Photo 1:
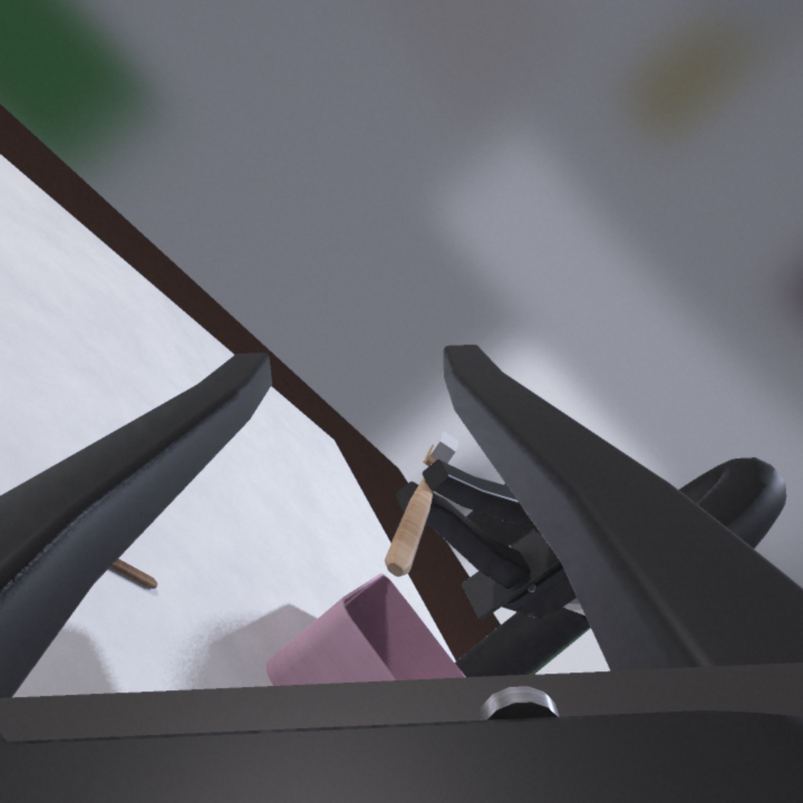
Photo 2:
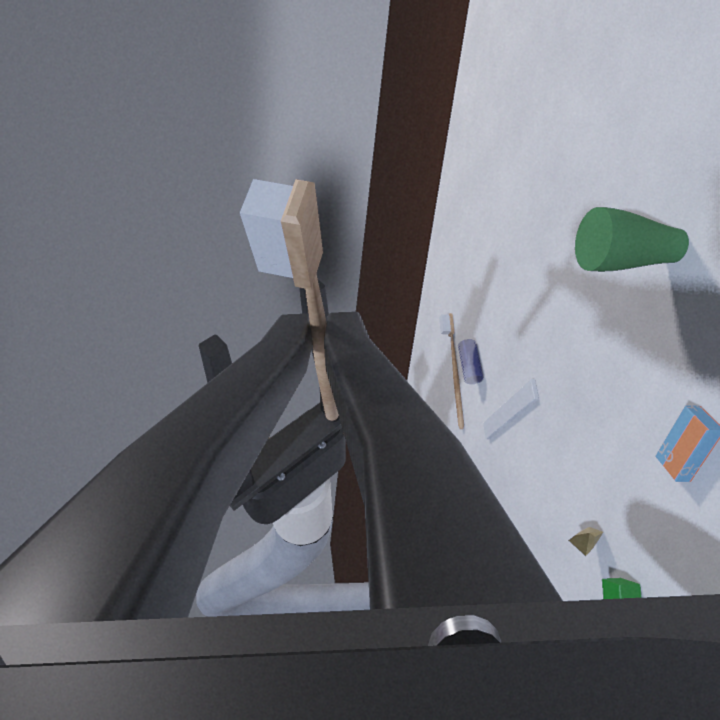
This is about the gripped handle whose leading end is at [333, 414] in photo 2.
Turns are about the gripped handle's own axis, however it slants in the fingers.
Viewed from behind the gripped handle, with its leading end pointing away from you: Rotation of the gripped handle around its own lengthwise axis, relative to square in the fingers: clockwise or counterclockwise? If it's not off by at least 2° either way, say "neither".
Clockwise

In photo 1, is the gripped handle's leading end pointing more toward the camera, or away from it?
Toward

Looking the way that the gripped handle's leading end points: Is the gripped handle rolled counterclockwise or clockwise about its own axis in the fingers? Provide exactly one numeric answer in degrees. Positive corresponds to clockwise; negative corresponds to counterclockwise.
15

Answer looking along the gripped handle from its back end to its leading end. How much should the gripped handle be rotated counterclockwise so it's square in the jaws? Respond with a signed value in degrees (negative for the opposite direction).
15

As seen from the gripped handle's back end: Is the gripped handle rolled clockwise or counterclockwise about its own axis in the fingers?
Clockwise
